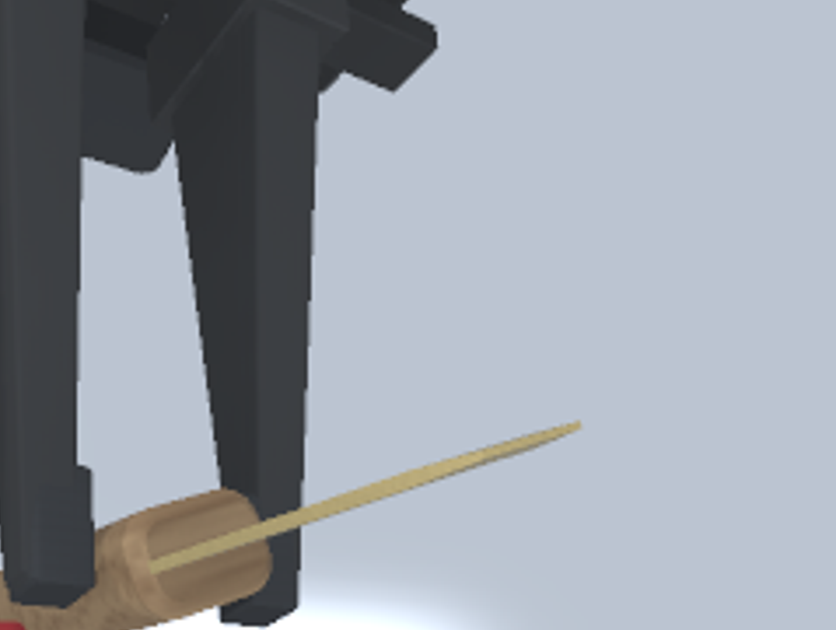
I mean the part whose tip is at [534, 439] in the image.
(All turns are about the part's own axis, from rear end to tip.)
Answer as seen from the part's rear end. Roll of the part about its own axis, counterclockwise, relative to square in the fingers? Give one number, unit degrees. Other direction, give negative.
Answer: -23
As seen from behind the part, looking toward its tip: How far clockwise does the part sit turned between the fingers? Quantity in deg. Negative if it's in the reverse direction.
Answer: +23
